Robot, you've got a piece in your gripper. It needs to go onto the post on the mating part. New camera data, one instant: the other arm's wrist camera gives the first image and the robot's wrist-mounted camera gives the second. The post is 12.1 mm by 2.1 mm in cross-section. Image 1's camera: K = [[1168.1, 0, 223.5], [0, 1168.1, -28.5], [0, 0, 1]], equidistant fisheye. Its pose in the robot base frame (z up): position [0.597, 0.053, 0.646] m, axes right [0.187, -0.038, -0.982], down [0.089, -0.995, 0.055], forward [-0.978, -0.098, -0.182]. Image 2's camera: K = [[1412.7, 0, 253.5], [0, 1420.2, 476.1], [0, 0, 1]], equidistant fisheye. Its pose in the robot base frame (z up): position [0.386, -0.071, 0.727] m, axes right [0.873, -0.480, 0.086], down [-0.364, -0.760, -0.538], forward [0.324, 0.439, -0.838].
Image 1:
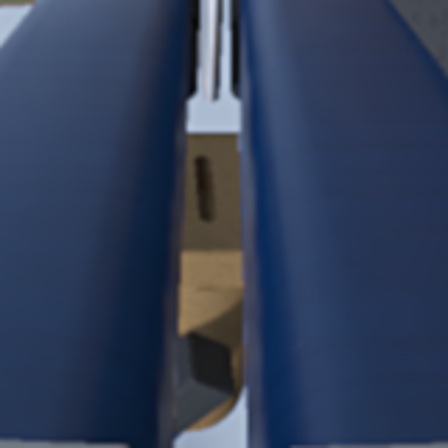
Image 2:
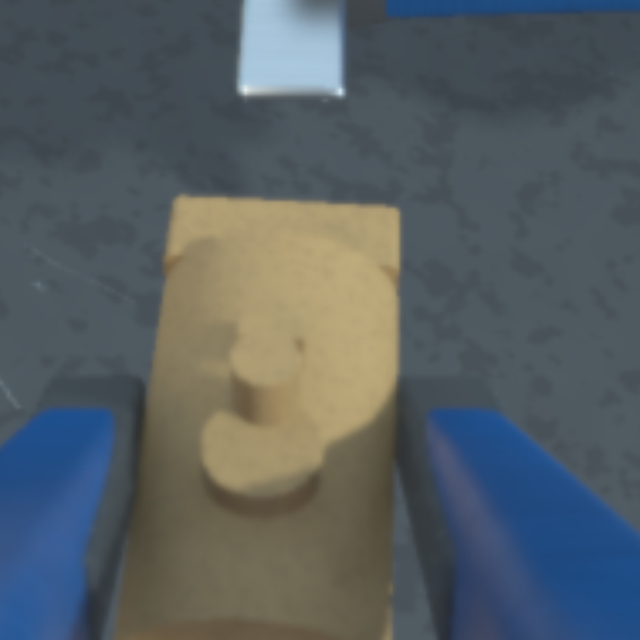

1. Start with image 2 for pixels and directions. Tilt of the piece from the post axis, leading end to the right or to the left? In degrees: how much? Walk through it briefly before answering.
Leading end at (285, 242)
30 mm back along its center line: (265, 490)
If it were straight, that would be at (277, 499)
The difference has a component of 12.5 px to the left
At about 11.22 px/mm, that's 12.5 / 11.22 = 1.1 mm
Its rear end leans asin(1.1 / 30) = 2° that way, so its leading end points to the right
Answer: right, 2°
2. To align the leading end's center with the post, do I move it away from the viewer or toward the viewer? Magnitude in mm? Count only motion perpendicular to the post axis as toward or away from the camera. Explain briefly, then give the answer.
Image 2: leading end at (285, 242), post at (291, 97)
Image 1: leading end at (205, 188), post at (208, 72)
Let g be the gap along the axis, d the offset away from image 2's camera, and s the offset to the right in image 2
s ≈ -0.1 mm
In image 2 it looks 14.7 mm out along the axis: 0.69 g + 0.73 d = 14.7
In image 1 it looks 0.1 mm across the axis (right is positive): 0.99 d + 0.11 s = 0.1
Solving: g = 21.2 mm, d = 0.1 mm
Answer: toward, 0.1 mm
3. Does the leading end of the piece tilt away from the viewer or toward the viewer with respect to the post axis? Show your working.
If it were straight, the piece would be seen about 49° from end-on
It's seen about 47° from end-on
Its rear end leans 49 - 47 = 2° toward the viewer, so its leading end points away from the viewer
Answer: away
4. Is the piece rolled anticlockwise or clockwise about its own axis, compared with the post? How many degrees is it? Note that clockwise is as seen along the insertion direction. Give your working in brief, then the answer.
Across its leading end, its midline runs from (175, 237) to (395, 248)
Matched to the post, that would run from (175, 237) to (396, 248)
So it's rolled about 0°
Answer: 0°
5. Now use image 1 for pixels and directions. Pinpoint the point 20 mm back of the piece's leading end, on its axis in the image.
(195, 274)
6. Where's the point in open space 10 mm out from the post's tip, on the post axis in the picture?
(206, 129)
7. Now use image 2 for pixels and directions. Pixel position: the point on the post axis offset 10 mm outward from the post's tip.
(289, 161)
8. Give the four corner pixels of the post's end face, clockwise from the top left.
(242, 92), (339, 94), (339, 101), (242, 99)
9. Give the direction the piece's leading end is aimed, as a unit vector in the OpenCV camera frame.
[0.07, -0.83, 0.55]
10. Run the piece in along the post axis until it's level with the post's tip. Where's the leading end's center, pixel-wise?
(290, 97)
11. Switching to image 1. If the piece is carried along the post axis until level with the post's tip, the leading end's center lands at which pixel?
(209, 72)
